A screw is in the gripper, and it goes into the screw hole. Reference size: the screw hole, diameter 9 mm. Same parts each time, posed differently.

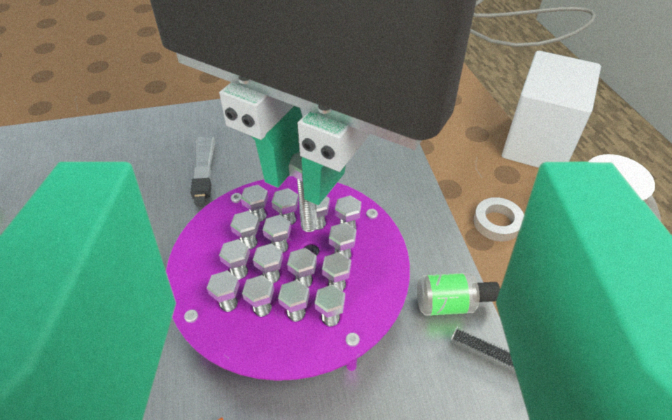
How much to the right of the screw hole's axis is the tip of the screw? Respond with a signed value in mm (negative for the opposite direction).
0

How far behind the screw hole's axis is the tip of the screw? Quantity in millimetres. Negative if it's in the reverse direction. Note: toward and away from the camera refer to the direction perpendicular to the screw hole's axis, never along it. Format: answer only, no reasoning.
0

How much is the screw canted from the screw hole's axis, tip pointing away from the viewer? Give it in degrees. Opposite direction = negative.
0
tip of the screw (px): [309, 226]
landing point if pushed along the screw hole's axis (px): [310, 249]

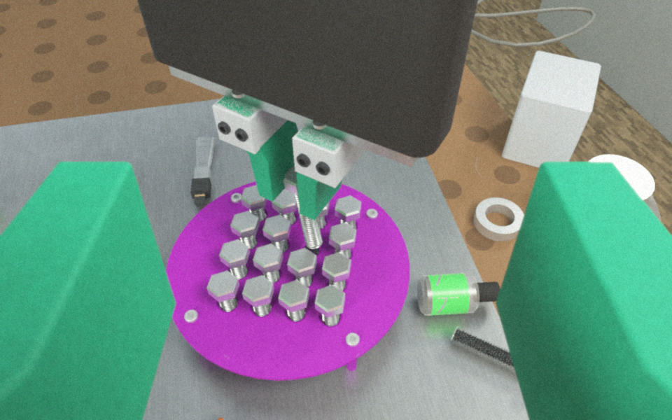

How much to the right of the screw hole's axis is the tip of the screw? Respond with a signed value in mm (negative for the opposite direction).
2

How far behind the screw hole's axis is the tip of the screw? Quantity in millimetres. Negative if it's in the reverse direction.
-10

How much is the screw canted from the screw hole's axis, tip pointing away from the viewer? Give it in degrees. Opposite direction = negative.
-4
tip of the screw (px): [314, 242]
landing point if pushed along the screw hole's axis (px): [315, 265]

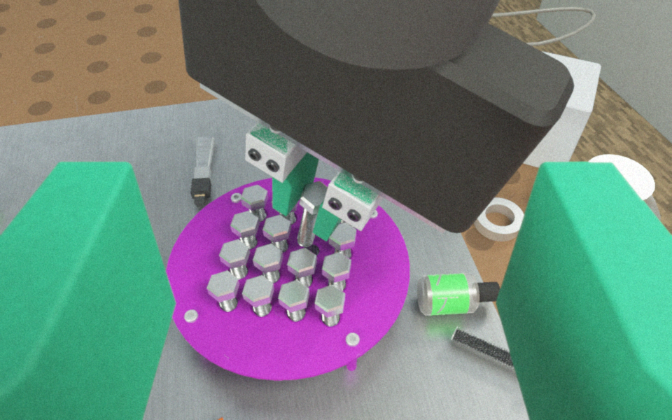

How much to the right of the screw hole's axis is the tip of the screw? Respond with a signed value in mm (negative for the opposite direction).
-3

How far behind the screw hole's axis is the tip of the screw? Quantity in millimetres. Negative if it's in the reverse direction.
-3

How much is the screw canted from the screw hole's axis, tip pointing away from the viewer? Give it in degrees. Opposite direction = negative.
12
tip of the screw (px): [305, 240]
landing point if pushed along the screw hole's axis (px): [306, 255]

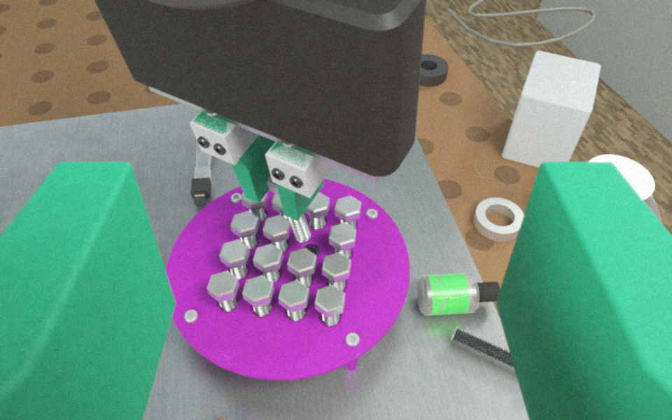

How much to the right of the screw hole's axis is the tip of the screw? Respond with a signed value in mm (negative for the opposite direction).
-3

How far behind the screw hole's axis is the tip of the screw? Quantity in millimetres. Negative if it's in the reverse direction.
0

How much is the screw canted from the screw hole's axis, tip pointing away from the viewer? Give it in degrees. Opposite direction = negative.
0
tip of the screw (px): [303, 236]
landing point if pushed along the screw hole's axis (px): [304, 250]

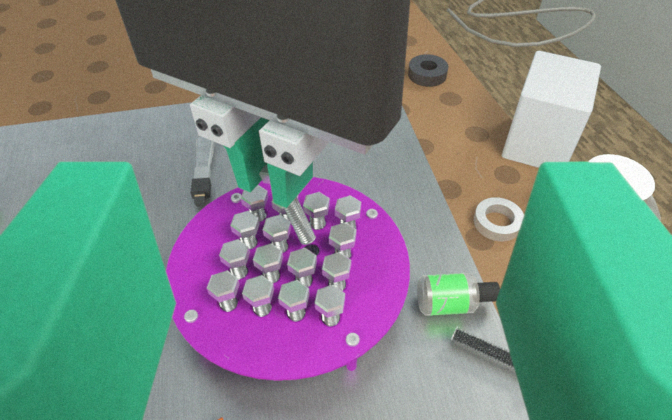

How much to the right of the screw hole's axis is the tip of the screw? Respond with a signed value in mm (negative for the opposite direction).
-1

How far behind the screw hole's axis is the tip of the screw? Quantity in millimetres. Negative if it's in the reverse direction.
-2

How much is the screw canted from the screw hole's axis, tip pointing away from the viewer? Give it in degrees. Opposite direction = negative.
-18
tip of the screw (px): [308, 239]
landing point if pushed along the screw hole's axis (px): [309, 252]

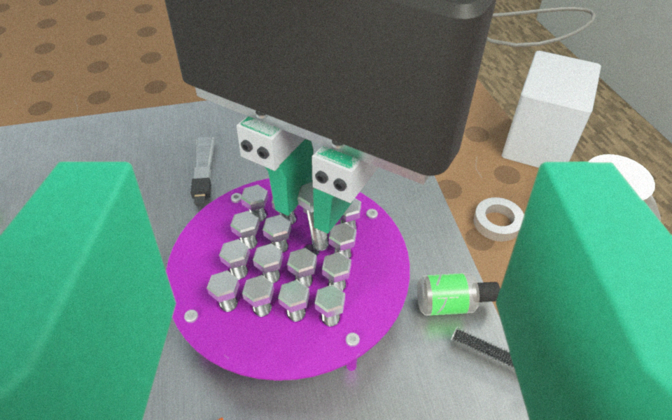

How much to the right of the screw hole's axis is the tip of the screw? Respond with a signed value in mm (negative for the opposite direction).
5

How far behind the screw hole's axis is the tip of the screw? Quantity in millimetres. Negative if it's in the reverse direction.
0

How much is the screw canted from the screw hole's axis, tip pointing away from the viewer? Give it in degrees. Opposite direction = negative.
5
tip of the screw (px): [320, 244]
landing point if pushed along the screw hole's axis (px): [320, 249]

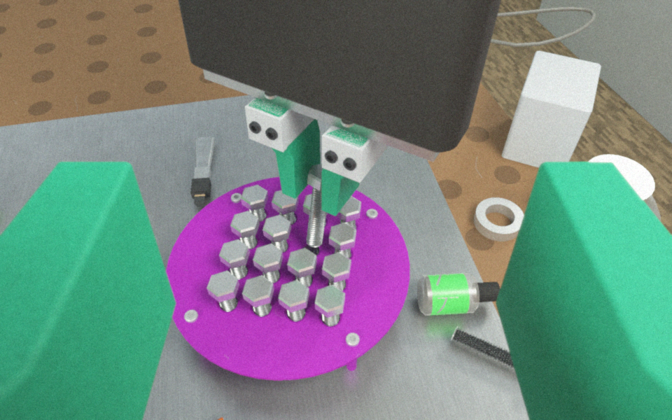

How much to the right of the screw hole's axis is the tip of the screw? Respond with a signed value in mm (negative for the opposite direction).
2

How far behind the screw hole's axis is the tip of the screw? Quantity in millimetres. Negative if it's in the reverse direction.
-2

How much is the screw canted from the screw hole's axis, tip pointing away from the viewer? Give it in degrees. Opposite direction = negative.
-8
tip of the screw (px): [314, 242]
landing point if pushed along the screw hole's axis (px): [314, 252]

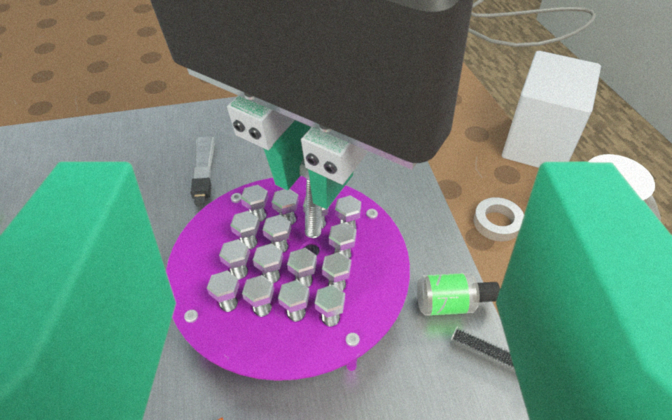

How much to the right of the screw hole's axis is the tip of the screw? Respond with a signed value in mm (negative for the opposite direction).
2

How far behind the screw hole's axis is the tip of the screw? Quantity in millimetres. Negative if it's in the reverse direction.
1

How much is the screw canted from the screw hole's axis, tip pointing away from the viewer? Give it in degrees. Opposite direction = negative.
-6
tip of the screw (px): [312, 232]
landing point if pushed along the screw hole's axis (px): [313, 248]
